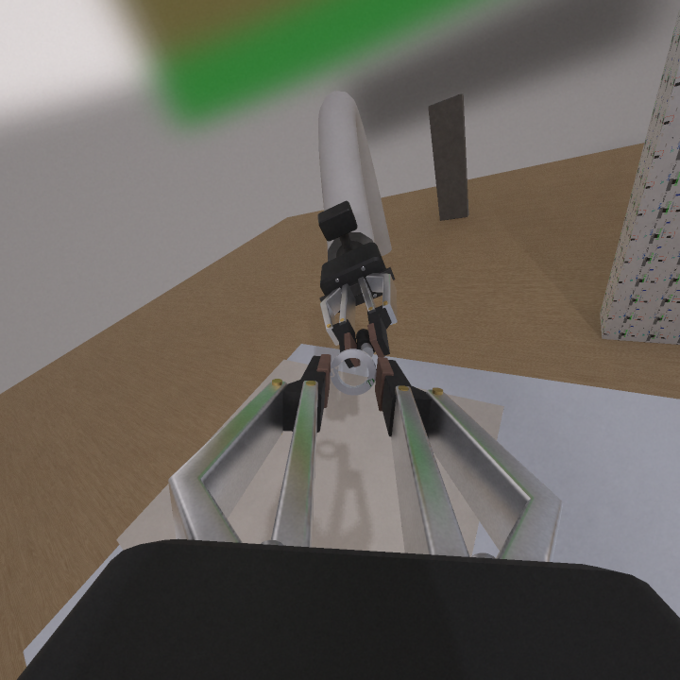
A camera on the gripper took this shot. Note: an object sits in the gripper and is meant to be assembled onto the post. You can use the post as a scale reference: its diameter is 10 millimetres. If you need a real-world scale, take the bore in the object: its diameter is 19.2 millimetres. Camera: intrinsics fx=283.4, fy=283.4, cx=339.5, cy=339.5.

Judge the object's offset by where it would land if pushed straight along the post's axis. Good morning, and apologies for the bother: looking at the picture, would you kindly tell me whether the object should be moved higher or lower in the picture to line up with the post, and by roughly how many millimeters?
Lower, by 2.8 mm
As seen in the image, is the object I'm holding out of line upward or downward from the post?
upward
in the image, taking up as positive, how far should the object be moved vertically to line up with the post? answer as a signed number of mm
-2.8 mm
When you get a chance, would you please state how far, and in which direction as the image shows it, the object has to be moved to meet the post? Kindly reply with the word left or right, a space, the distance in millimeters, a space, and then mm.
right 11.7 mm
